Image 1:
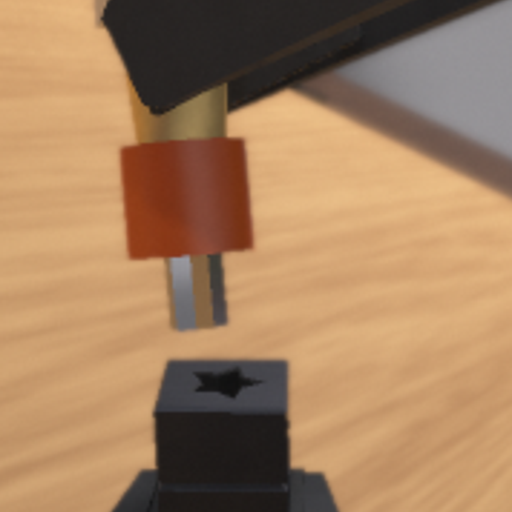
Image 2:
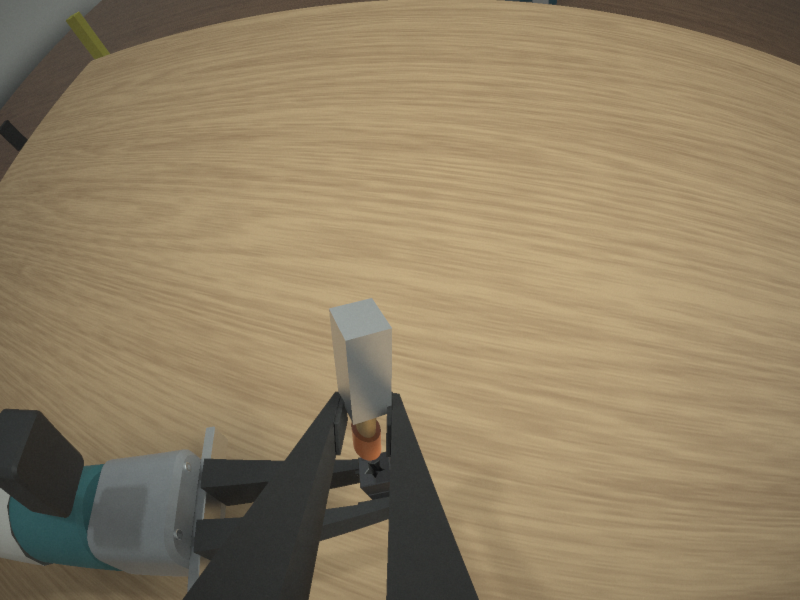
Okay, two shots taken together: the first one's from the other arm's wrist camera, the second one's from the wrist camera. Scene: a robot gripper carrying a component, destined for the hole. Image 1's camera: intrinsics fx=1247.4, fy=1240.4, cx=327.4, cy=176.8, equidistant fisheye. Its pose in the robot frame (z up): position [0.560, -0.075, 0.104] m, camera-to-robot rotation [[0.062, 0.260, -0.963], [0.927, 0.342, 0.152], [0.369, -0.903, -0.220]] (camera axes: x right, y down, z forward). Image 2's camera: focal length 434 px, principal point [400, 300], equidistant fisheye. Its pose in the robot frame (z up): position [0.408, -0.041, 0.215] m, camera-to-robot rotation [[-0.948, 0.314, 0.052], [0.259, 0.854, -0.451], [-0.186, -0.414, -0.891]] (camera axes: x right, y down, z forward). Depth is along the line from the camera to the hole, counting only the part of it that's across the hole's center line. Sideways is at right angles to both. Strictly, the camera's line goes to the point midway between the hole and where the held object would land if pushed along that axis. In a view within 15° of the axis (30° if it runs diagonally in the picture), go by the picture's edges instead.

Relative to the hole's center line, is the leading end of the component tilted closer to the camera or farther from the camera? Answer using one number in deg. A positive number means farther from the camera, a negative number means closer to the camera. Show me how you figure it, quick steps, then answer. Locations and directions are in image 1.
If it were straight, the component would be seen about 68° from end-on
It's seen about 86° from end-on
Its back end leans 86 - 68 = 18° farther from the camera, so its leading end points closer to the camera
So: -18
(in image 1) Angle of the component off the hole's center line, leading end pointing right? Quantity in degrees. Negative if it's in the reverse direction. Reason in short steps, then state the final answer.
Leading end at [198, 328]
20 mm back along its center line: [181, 128]
If it were straight, that would be at [193, 132]
The difference has a component of 12.8 px left
At about 10.29 px/mm, that's 12.8 / 10.29 = 1.2 mm
Its back end leans asin(1.2 / 20) = 3° that way, so its leading end points right
So: 3
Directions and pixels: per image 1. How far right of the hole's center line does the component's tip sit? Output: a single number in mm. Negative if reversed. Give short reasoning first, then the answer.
Leading end at [198, 328], hole at [223, 382]
Gap along the axis ≈ 6.0 mm
Pushed straight in, it lands at [200, 382]
Its miss has a component of 23.3 px left
Scale that way ≈ 9.9 px/mm
Offset = 23.3 / 9.9 = 2.4 mm
So: -2.4
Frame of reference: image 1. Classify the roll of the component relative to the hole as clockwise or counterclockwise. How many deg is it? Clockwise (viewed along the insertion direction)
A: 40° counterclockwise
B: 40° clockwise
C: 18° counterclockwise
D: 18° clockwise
C
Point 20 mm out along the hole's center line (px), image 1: [219, 192]
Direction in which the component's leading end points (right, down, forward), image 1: [0.09, 1.00, -0.04]
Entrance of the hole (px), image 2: [374, 468]
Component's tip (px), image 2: [367, 457]
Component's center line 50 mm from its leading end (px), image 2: [361, 360]
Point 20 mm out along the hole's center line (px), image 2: [355, 445]
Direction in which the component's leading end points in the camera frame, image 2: [-0.02, 0.81, 0.59]
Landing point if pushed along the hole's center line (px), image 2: [373, 463]
